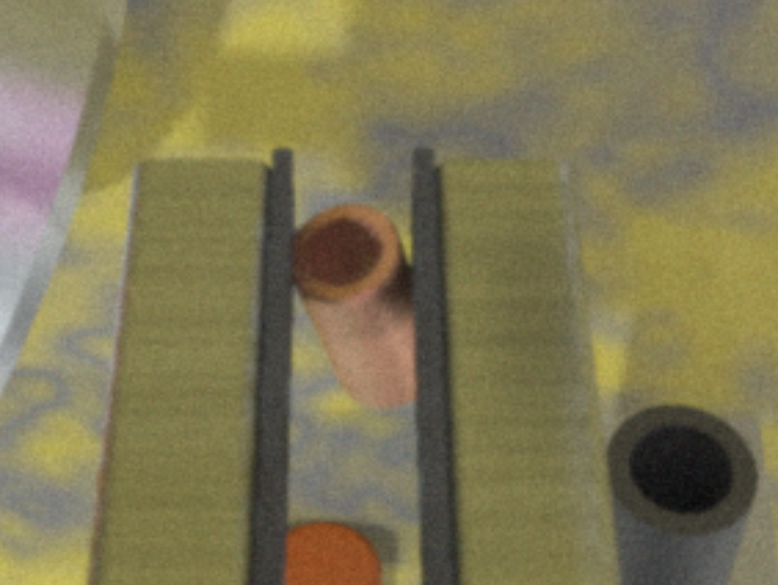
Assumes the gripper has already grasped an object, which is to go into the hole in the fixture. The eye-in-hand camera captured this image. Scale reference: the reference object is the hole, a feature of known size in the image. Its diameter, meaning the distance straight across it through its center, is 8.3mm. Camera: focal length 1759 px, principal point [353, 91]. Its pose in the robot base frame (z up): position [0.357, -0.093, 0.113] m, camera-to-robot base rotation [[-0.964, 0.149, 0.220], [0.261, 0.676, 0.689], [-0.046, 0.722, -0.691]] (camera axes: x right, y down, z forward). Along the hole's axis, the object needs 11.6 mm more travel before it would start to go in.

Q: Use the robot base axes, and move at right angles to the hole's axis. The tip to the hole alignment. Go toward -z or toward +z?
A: +z

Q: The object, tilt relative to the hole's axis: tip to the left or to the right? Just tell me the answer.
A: right

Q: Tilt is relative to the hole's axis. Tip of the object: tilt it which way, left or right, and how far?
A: 10° to the left

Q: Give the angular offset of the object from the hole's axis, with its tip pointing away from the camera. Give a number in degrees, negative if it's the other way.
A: 9

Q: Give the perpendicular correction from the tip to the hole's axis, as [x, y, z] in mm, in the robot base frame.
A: [-22.7, 6.1, 1.1]

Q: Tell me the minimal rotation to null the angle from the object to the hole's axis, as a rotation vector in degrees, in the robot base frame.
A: [7, -2, -12]
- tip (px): [387, 360]
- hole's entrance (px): [681, 468]
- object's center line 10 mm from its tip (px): [360, 294]
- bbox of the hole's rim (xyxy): [629, 424, 733, 514]
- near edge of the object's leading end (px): [379, 408]
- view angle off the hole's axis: 33 degrees
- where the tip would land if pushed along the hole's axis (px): [385, 444]
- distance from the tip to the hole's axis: 24 mm
